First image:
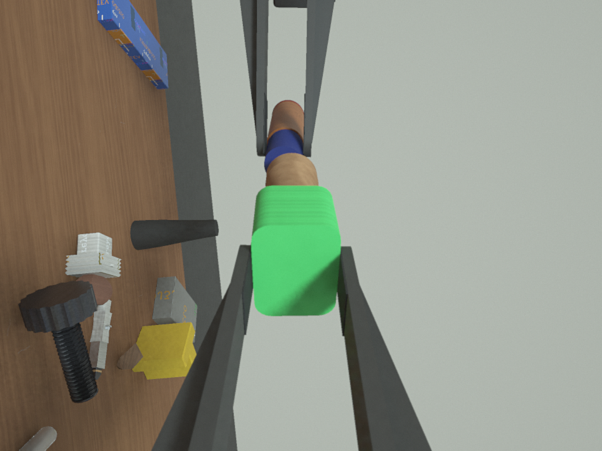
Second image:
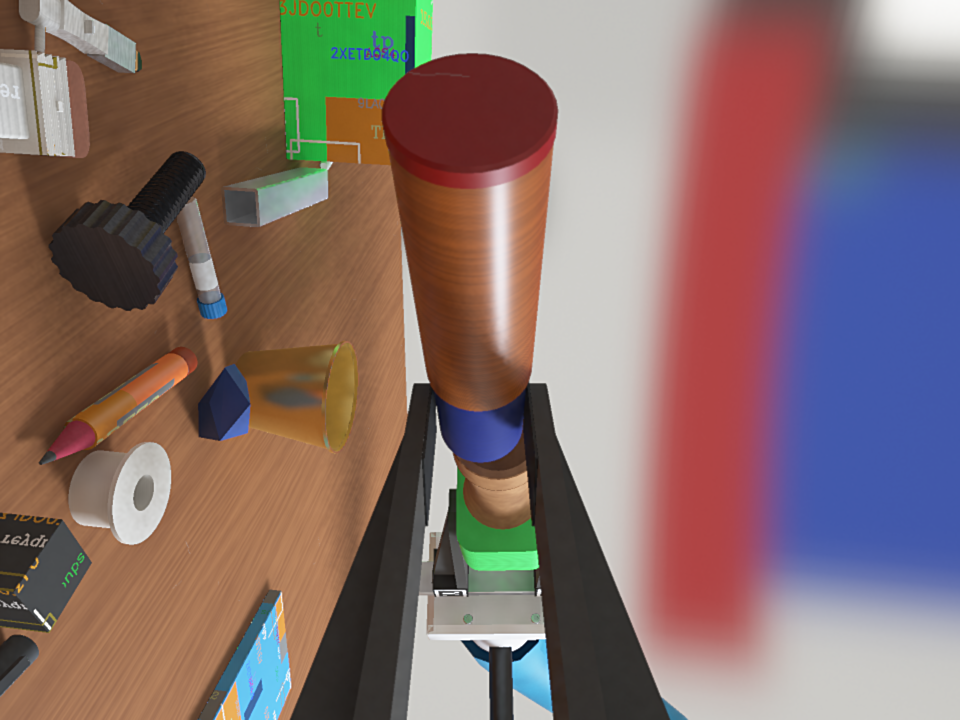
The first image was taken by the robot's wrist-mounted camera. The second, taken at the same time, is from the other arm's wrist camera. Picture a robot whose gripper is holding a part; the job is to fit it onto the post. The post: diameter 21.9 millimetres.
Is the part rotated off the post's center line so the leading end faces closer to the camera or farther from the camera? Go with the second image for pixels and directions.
closer
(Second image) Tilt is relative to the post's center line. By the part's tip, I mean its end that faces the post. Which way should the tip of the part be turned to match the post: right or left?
Right
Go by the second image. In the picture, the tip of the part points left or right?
left
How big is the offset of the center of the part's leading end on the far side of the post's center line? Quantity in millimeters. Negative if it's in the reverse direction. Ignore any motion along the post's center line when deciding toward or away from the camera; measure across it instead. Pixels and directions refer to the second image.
2.2
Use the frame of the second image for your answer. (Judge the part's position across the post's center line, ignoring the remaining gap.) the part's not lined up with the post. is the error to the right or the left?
to the right
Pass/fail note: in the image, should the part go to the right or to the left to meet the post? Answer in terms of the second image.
To the left
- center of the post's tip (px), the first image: [283, 165]
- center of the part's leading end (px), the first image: [291, 176]
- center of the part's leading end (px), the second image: [498, 432]
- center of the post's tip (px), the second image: [481, 423]
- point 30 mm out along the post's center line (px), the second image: [482, 466]
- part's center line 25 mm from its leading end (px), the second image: [500, 462]
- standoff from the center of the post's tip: 10.5 mm
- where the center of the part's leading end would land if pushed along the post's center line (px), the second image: [498, 415]
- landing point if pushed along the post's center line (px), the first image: [291, 169]
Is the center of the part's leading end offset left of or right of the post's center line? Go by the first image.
right
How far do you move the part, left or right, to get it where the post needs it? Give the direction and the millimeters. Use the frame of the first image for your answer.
4.7 mm left
